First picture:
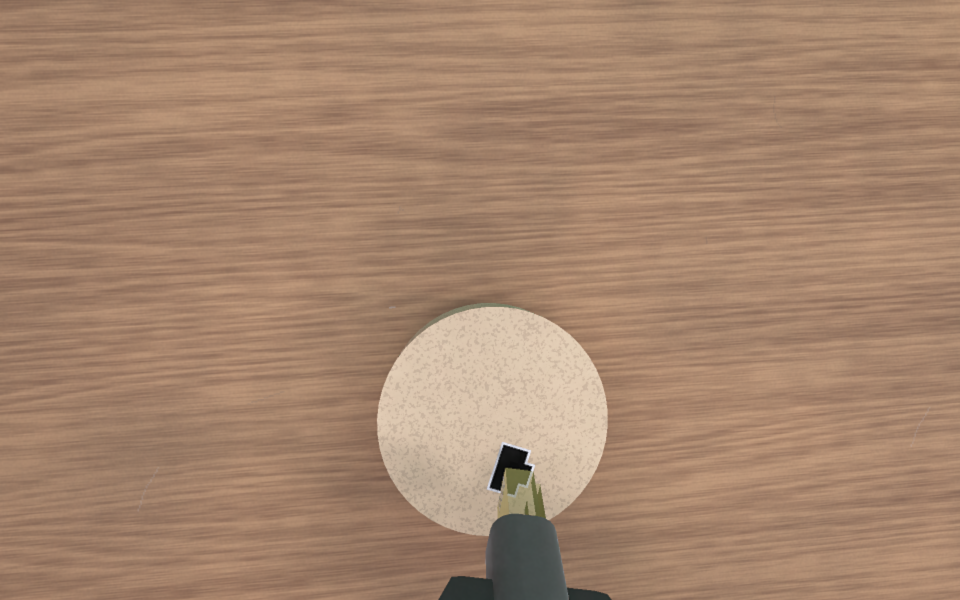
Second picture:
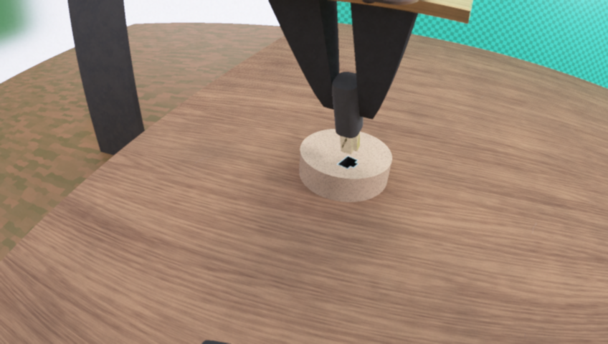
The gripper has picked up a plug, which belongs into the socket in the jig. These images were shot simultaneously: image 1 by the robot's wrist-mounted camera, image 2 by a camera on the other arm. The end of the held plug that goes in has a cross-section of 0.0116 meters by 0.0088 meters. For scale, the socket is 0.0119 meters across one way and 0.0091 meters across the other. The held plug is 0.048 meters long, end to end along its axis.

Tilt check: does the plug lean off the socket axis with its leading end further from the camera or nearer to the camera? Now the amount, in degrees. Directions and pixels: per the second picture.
17° further
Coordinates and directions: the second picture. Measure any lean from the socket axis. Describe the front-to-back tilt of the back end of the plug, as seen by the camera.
Leaning toward the camera
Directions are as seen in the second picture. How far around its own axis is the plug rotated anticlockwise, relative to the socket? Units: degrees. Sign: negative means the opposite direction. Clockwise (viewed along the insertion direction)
10
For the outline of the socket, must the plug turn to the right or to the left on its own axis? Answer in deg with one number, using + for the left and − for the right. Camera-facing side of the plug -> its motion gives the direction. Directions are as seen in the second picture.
10
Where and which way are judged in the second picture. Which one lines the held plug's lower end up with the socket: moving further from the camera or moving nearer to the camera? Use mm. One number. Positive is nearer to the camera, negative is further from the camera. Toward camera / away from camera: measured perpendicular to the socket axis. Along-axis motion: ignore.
0.0
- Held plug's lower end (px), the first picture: (515,488)
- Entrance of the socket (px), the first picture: (508,469)
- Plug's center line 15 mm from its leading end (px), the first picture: (520,541)
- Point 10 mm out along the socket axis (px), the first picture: (514,486)
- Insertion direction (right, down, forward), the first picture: [-0.07, -0.04, 1.00]
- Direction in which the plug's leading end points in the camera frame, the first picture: [0.00, -0.35, 0.94]
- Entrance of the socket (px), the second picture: (347,162)
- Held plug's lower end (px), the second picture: (349,146)
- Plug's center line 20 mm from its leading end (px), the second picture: (349,121)
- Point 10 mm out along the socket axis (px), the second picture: (349,148)
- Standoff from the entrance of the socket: 11.3 mm
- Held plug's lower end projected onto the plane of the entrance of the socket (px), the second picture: (347,162)
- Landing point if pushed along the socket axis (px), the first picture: (508,469)
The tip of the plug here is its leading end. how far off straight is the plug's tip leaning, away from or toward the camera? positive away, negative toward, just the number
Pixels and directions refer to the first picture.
-16°
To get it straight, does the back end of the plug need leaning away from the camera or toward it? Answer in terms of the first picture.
Toward the camera
